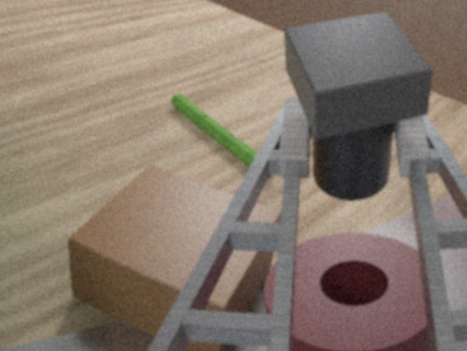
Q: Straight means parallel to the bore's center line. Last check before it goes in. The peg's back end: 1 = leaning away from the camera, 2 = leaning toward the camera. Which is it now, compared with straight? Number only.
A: 2
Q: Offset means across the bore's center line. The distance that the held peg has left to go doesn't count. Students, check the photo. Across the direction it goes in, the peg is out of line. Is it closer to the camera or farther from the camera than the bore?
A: Closer
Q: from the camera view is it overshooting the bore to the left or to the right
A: to the left
